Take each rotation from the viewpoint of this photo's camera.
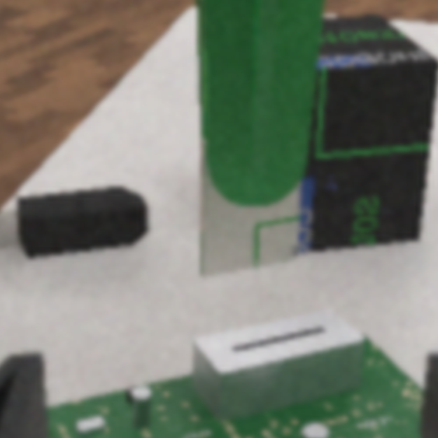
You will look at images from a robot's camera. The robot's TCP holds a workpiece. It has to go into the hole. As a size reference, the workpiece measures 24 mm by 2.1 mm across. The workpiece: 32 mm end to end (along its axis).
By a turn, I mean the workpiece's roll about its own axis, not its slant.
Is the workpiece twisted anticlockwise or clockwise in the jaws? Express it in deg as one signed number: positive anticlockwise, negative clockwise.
+20.0

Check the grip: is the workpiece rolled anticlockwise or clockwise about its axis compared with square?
Anticlockwise
